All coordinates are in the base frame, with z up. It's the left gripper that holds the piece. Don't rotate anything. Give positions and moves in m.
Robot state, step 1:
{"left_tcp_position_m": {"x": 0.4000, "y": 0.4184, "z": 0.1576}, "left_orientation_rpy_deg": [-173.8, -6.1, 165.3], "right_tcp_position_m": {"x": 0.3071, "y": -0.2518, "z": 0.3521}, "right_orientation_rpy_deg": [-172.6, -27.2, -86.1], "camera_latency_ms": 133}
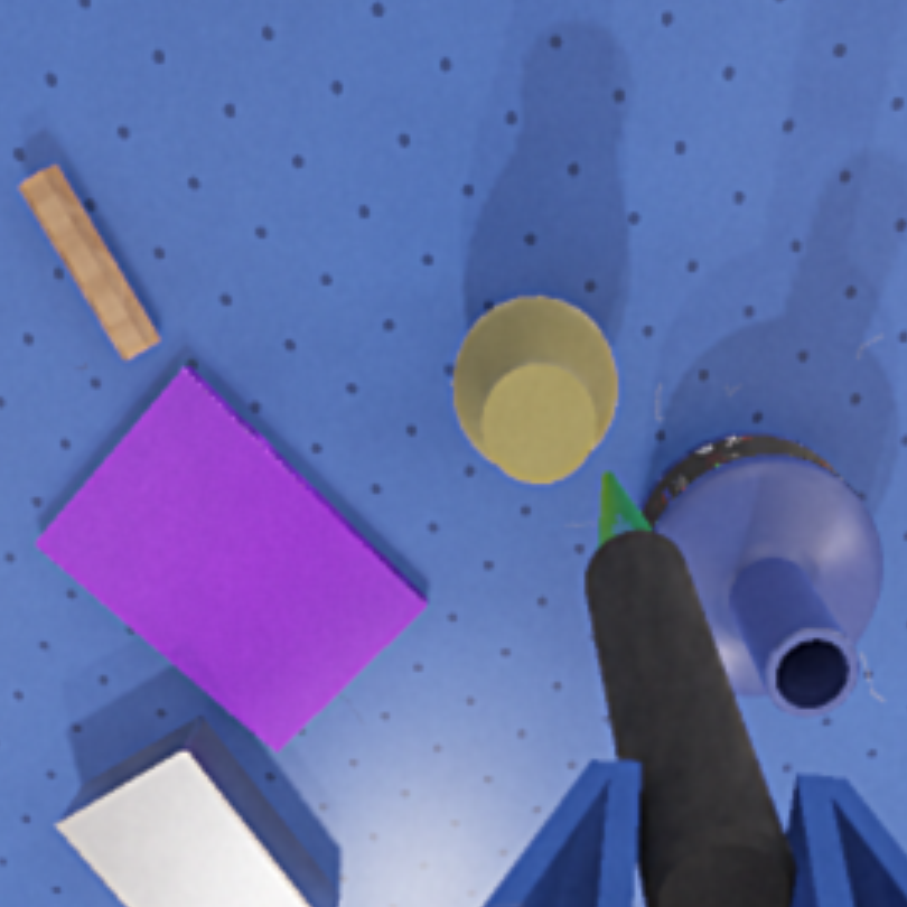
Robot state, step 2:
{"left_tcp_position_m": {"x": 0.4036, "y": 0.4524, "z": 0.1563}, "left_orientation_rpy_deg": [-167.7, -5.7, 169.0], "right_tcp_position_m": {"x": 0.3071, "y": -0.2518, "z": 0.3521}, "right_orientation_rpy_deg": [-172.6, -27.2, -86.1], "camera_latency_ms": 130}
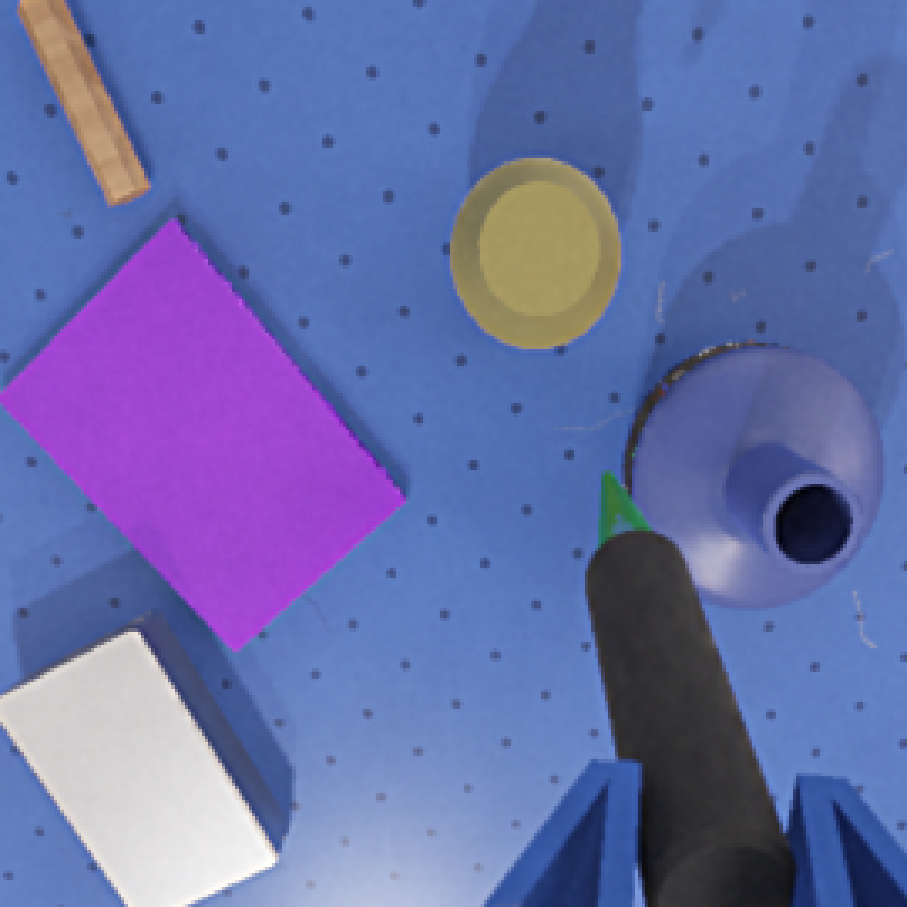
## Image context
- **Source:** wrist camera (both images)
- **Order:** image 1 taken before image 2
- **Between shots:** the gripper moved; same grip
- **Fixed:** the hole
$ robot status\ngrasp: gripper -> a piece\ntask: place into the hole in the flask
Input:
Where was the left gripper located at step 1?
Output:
{"x": 0.4000, "y": 0.4184, "z": 0.1576}
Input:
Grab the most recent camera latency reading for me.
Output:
130 ms
